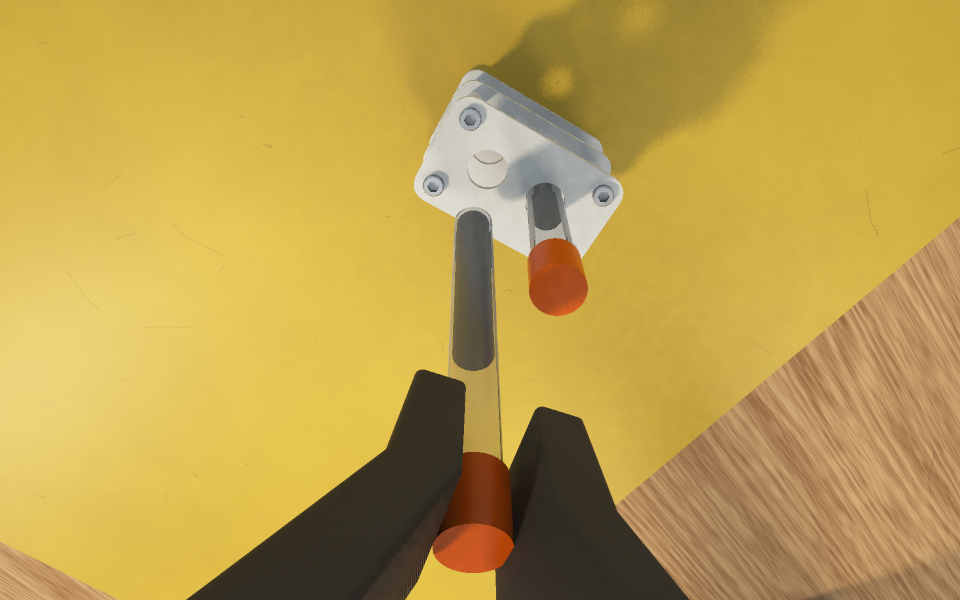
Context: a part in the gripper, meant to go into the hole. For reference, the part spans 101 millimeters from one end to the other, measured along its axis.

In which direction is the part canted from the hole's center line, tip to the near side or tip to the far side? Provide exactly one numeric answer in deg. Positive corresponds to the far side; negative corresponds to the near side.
-8

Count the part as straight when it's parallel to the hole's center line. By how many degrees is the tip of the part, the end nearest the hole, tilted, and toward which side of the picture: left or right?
3° to the left

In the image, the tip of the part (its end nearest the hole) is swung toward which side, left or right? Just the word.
left

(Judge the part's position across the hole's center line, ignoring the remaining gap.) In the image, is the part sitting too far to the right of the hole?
No

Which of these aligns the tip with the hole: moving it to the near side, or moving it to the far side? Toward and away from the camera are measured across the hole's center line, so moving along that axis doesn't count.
Near side

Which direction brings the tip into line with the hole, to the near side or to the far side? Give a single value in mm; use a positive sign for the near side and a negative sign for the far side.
12

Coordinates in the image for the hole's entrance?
(487, 169)

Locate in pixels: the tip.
(473, 221)

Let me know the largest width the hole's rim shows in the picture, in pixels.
40 px

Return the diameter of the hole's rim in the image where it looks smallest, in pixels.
39 px

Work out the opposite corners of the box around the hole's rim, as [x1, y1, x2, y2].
[467, 149, 507, 189]

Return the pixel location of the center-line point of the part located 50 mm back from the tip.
(473, 337)

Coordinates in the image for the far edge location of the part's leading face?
(471, 236)

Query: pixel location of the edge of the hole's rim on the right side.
(507, 171)

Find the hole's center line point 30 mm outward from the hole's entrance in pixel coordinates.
(484, 206)

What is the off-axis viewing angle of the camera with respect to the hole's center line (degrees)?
16°

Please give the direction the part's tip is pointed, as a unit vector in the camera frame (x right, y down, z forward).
[-0.01, -0.58, 0.82]

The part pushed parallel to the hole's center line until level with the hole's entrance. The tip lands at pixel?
(474, 209)

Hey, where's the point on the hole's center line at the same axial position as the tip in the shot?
(486, 180)

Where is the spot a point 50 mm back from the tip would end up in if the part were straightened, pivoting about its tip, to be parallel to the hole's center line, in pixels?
(463, 307)
